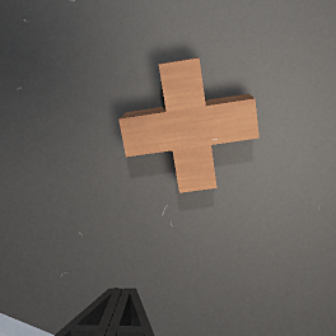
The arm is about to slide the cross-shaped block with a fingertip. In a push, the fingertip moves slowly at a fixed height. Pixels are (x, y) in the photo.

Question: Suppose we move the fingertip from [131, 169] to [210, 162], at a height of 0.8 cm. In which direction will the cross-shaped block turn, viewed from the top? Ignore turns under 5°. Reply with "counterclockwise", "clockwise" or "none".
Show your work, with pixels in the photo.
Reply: In the photo, it goes mostly right.
The center of mass is at [189, 124].
The push's line passes below the center of mass.
Pushing right, below the center of mass, turns it counterclockwise.
Answer: counterclockwise
